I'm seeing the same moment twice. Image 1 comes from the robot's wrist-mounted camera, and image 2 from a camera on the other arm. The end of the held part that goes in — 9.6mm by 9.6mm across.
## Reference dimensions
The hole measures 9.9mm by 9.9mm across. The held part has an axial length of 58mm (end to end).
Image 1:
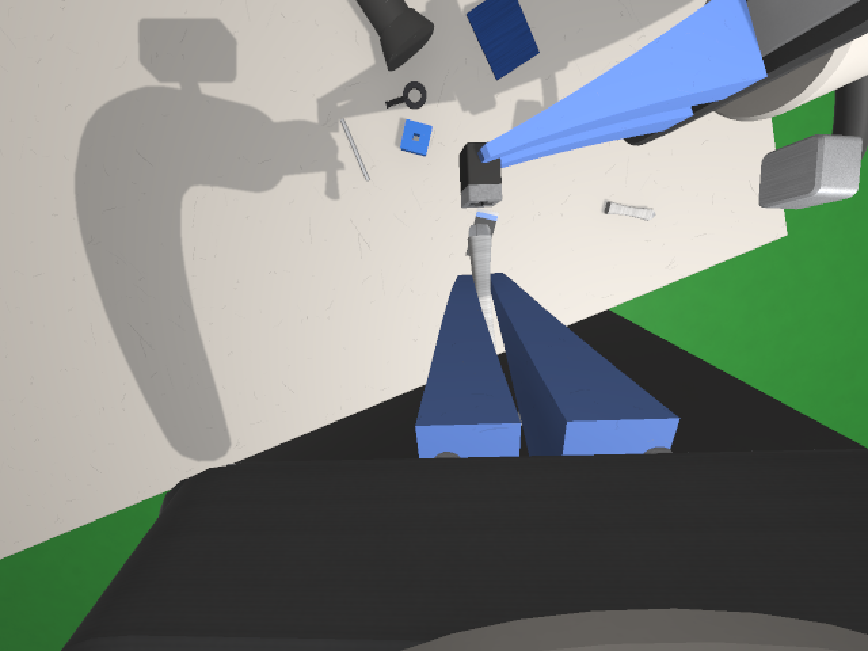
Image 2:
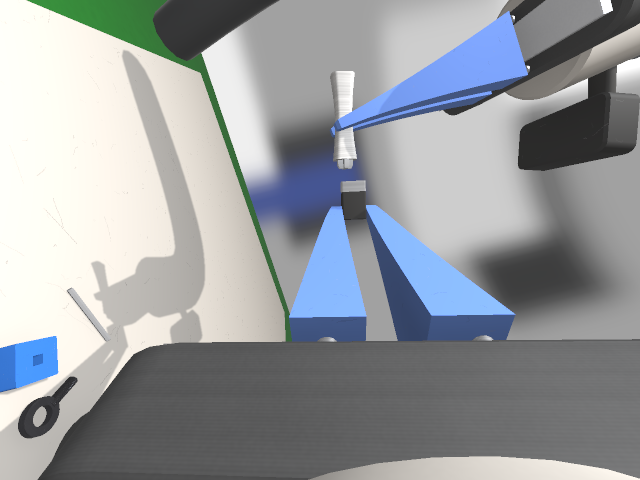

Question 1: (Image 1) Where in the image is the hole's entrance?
(481, 204)
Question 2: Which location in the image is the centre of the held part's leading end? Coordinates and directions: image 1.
(478, 225)
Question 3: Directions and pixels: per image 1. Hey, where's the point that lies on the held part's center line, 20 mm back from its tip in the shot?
(480, 268)
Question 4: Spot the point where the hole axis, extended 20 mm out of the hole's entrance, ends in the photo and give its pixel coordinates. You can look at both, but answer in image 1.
(483, 249)
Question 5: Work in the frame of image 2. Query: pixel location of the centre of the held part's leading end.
(345, 168)
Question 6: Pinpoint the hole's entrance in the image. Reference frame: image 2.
(352, 181)
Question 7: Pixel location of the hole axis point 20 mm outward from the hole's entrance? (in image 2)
(351, 150)
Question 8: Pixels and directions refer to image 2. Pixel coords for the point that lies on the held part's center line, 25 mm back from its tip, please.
(343, 128)
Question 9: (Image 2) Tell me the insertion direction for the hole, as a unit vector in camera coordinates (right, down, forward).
[0.04, 0.99, 0.09]
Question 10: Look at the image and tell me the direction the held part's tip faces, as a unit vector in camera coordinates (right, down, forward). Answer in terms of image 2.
[0.04, 0.99, 0.09]
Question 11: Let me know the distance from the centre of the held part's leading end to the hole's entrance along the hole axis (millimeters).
8.6
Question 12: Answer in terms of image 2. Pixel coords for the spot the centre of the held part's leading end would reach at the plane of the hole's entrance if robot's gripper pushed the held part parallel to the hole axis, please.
(345, 182)
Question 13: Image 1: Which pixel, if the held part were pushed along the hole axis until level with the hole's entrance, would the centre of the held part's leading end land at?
(477, 206)
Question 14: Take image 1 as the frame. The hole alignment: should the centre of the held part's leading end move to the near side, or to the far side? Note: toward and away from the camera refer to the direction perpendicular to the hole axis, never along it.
Near side
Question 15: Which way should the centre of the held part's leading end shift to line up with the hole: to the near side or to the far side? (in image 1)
Near side
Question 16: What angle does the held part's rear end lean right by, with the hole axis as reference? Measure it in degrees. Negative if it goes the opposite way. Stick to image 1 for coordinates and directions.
0
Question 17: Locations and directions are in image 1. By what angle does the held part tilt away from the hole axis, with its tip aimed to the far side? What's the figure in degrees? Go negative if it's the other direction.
0
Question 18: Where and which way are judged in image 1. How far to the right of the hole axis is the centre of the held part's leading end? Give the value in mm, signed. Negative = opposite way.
-1.5
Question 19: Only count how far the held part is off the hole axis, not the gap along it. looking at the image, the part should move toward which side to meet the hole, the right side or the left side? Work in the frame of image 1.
the right side
